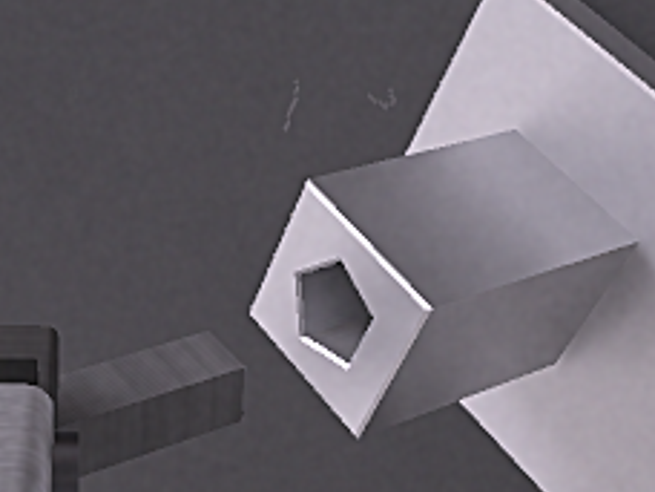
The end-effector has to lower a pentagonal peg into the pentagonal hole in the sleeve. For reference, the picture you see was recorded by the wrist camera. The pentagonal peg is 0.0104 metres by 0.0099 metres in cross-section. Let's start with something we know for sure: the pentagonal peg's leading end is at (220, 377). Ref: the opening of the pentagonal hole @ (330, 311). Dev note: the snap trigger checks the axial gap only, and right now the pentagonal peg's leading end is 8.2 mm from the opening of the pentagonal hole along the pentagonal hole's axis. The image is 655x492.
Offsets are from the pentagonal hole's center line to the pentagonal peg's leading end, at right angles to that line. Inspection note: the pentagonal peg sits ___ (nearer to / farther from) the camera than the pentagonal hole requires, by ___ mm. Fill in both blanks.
Farther from, 10.9 mm
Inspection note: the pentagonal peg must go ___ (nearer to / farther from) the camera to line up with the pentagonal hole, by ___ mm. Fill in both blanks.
Nearer to, 10.9 mm
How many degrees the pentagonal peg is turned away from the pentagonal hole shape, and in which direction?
24° counterclockwise
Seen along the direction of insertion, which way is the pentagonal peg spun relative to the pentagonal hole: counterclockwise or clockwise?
It's spun counterclockwise.
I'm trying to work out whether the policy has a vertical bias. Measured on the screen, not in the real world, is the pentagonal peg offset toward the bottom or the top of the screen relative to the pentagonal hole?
Bottom
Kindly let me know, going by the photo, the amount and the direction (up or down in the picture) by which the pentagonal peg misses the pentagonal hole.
Down, 3.2 mm
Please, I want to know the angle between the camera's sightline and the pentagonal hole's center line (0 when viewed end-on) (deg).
49 degrees
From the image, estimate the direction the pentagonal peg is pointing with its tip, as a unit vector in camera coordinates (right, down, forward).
[0.82, -0.26, 0.50]
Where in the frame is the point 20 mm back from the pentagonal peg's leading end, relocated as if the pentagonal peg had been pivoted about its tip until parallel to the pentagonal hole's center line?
(68, 427)
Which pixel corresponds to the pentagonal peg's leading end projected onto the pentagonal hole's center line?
(271, 330)
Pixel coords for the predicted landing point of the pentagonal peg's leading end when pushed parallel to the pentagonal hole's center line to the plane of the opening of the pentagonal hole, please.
(277, 359)
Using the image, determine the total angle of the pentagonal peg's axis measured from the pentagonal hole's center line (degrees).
0 degrees
